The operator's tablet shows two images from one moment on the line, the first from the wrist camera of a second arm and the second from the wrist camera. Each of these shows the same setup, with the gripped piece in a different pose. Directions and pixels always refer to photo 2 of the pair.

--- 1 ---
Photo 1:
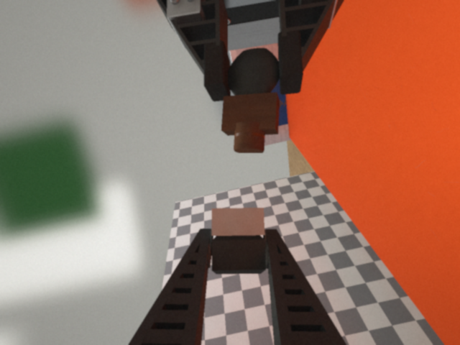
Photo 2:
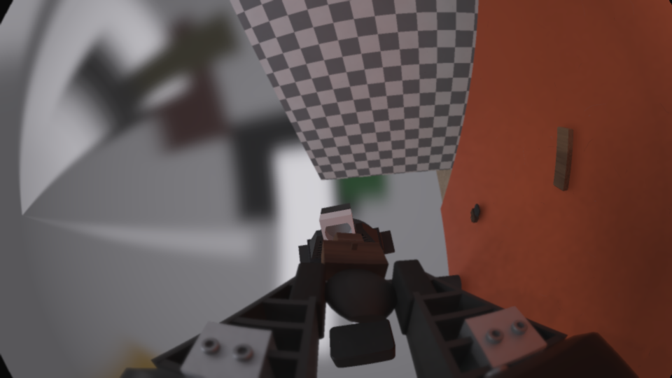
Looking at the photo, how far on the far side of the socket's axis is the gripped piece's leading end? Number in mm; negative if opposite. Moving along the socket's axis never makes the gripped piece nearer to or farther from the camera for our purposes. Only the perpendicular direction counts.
-8
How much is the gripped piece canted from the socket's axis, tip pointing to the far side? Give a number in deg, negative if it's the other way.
-4
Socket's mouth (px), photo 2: (338, 232)
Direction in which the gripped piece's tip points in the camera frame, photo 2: [-0.10, -0.32, 0.94]

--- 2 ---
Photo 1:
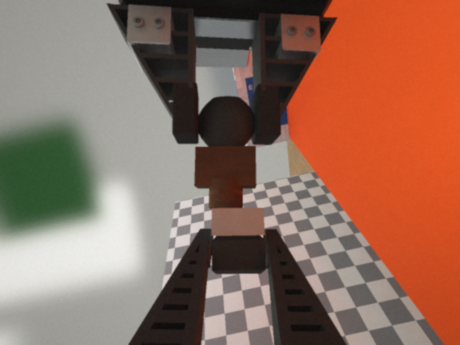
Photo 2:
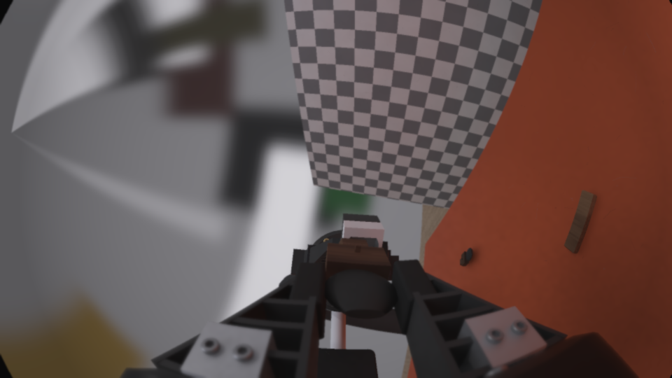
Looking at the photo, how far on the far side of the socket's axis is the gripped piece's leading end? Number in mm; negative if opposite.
-2
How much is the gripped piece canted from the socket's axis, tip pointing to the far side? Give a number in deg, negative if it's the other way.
0
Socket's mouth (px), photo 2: (362, 246)
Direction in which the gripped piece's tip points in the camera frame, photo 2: [-0.03, -0.20, 0.98]

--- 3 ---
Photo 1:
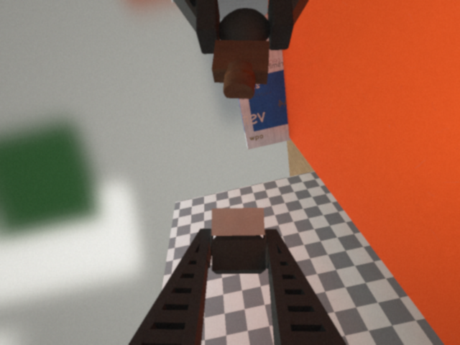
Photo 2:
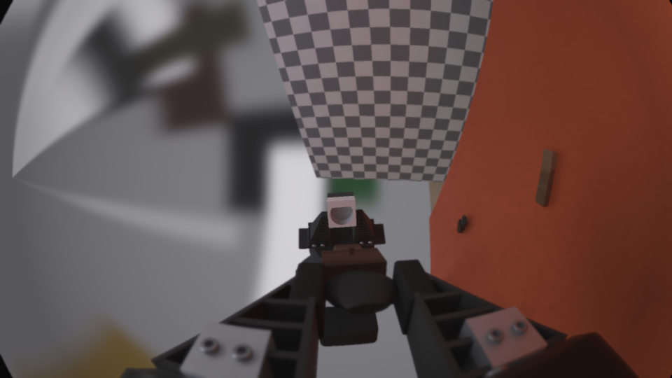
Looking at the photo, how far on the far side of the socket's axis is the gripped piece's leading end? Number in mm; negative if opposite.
1
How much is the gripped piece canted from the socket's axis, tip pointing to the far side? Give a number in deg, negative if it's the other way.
8
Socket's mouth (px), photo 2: (341, 214)
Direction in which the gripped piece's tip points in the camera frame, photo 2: [-0.11, -0.10, 0.99]
